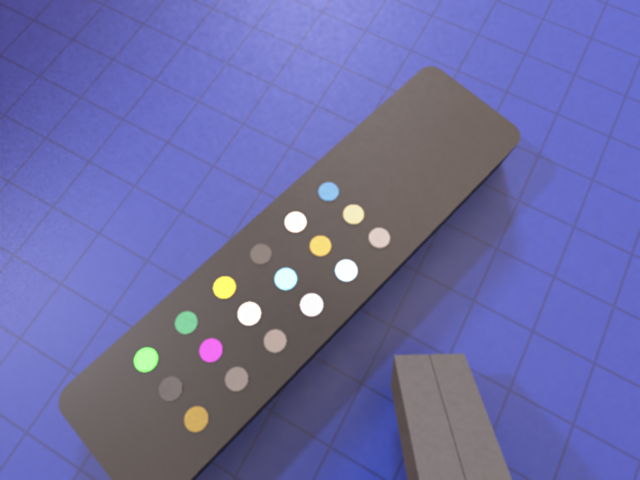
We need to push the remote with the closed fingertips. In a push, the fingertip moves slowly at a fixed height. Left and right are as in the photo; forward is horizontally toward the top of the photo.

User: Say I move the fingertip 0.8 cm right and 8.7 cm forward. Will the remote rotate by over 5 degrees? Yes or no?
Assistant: Yes
